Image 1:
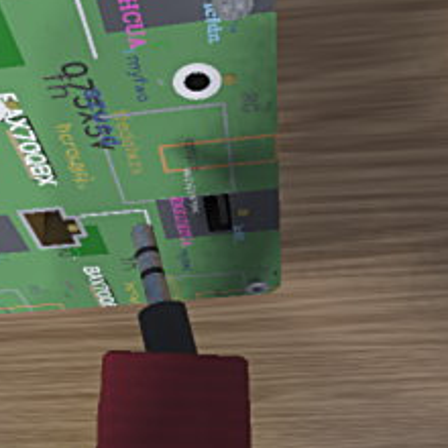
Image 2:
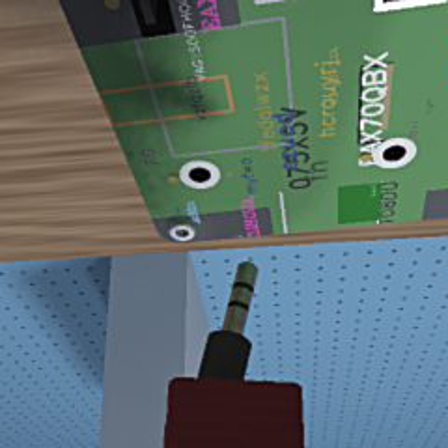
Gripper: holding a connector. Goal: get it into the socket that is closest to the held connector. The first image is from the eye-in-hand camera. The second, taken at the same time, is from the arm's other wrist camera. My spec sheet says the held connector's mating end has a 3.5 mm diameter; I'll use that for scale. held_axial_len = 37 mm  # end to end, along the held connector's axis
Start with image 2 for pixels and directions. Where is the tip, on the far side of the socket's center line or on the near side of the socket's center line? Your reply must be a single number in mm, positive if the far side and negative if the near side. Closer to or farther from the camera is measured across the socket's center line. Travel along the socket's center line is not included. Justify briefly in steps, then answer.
Image 2: tip at [248, 265], socket at [199, 174]
Image 1: tip at [141, 227], socket at [197, 81]
Let g be the gap along the axis, d the offset away from image 2's camera, and s the offset to the right in image 2
s ≈ 8.3 mm
In image 2 it looks 13.5 mm out along the axis: 0.77 g + 0.64 d - 0.03 s = 13.5
In image 1 it looks 19.3 mm out along the axis: 0.73 g - 0.68 d - 0.04 s = 19.3
Solving: g = 22.1 mm, d = -5.1 mm
Answer: -5.1
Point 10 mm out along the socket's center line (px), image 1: [198, 136]
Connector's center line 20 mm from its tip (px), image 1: [171, 350]
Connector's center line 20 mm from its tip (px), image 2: [221, 376]
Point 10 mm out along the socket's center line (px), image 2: [199, 221]
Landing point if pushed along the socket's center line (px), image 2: [247, 154]
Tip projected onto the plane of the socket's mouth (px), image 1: [142, 105]
